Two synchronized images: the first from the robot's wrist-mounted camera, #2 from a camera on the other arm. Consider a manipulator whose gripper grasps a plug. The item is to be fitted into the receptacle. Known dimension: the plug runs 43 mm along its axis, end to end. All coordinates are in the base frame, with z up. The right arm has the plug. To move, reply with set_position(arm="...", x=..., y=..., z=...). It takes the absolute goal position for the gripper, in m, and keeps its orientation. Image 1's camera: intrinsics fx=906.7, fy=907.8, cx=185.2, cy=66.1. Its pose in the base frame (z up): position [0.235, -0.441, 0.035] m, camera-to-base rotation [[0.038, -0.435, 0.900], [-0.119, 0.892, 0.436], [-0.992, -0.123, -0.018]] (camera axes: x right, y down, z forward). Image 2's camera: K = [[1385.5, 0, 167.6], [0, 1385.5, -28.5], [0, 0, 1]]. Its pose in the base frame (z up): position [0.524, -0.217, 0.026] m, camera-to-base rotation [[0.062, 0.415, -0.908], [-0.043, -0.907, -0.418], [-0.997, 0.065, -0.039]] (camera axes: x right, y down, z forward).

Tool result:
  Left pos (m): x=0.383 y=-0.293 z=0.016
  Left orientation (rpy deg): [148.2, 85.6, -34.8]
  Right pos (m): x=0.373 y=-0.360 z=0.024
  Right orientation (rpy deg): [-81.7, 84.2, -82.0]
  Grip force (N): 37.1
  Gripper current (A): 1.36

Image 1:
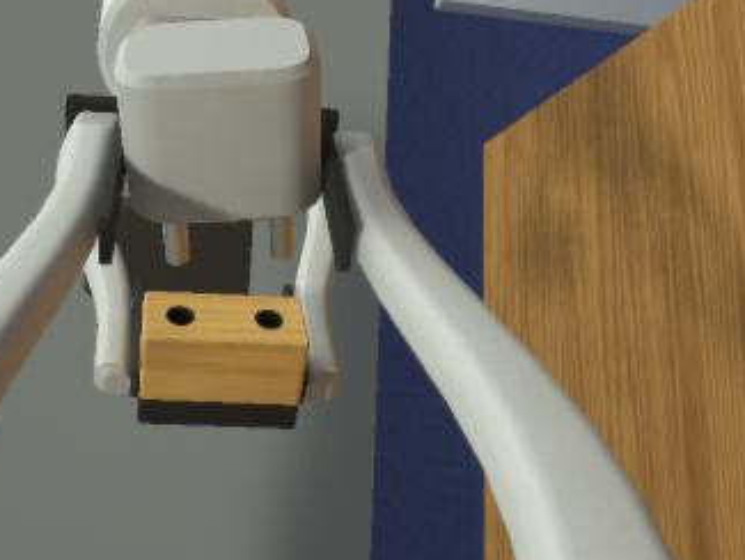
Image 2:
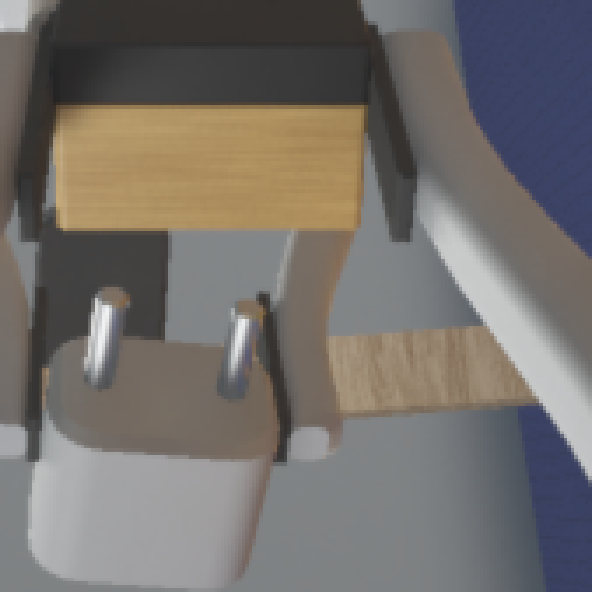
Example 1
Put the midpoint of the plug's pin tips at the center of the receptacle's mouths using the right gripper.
set_position(arm="right", x=0.389, y=-0.332, z=0.021)
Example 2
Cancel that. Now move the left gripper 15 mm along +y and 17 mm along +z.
set_position(arm="left", x=0.383, y=-0.278, z=0.033)
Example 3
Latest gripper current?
1.36 A
